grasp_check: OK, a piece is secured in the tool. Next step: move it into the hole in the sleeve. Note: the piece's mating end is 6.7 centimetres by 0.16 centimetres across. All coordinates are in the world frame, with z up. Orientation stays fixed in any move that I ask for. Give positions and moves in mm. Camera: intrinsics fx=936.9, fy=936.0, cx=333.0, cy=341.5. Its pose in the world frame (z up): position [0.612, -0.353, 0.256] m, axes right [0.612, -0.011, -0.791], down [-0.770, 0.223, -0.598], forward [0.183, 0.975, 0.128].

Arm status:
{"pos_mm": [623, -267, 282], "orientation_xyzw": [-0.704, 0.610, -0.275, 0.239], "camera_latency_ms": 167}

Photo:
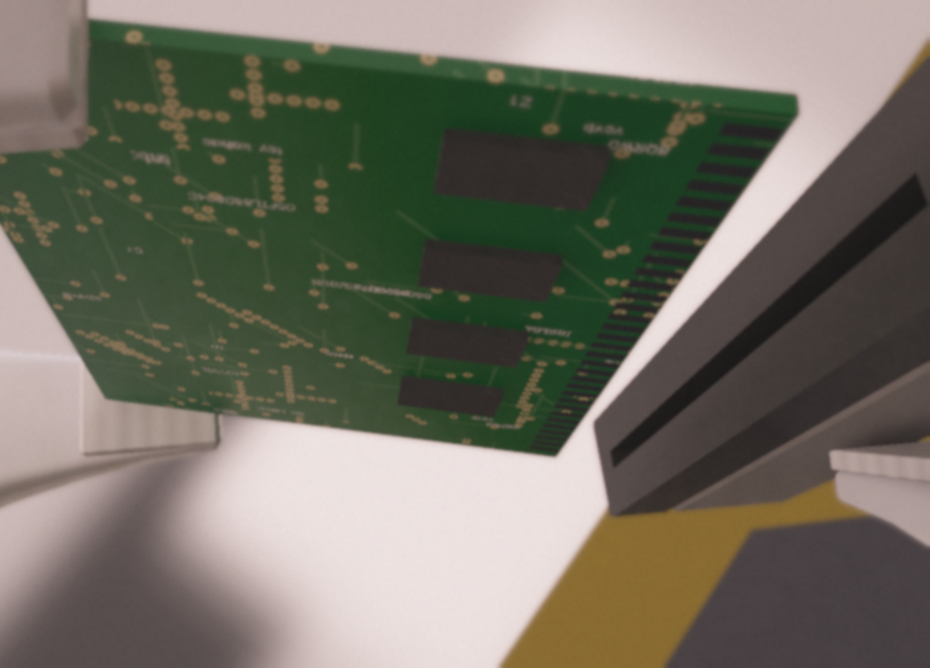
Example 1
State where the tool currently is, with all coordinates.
[623, -267, 282]

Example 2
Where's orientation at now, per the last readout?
[-0.704, 0.610, -0.275, 0.239]

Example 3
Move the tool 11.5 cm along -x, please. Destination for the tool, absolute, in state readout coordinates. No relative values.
[508, -267, 282]
